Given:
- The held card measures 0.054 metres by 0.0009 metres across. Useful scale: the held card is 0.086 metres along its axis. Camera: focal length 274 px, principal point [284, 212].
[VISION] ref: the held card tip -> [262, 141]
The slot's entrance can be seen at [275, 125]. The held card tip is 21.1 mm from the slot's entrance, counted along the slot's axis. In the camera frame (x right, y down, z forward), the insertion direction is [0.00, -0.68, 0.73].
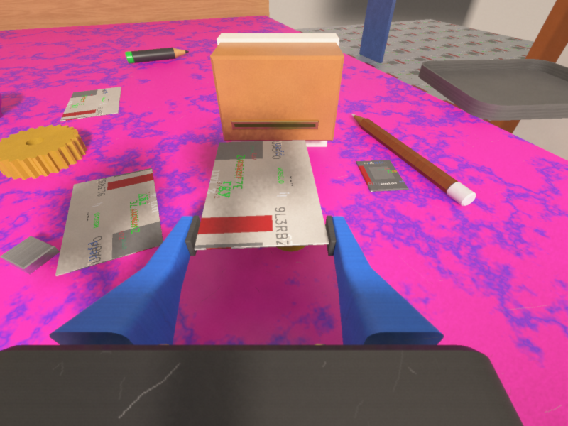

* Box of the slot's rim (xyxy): [234, 123, 315, 127]
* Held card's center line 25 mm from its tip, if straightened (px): [259, 163]
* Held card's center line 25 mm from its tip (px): [262, 163]
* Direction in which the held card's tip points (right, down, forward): [-0.06, -0.68, 0.73]
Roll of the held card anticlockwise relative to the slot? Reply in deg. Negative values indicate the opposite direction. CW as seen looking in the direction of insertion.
0
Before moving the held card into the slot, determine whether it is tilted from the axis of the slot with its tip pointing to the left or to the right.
Left
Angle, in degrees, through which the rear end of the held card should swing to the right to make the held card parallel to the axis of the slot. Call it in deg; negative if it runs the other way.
-3
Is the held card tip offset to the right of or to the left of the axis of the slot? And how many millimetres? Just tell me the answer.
Left, 7.3 mm
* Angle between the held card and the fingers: 3°
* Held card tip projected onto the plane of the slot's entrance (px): [264, 126]
